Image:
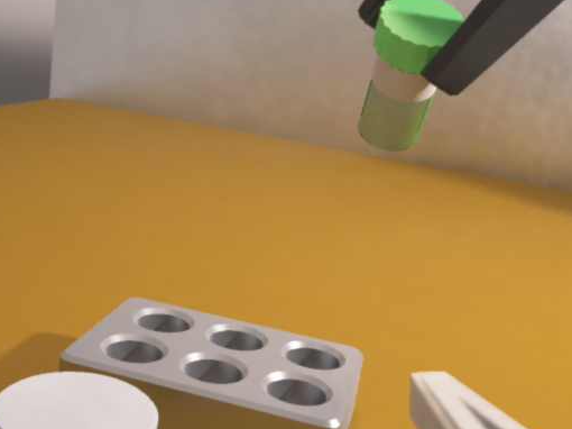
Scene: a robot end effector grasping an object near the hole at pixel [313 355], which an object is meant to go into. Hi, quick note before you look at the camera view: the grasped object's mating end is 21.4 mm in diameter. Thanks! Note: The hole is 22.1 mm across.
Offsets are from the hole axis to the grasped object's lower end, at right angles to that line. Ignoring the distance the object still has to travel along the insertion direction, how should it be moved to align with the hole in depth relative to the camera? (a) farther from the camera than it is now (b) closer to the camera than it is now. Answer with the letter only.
a

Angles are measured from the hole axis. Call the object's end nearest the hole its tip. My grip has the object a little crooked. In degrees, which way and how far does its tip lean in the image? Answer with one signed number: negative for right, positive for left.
5.3°

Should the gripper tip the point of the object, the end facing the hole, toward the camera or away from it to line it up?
Toward the camera

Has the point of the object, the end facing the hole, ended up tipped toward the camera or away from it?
Away from it

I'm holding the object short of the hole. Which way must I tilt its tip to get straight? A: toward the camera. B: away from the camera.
A

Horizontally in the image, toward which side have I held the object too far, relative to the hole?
The right.

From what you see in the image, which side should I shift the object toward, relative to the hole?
The left

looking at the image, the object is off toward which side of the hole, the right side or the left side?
the right side
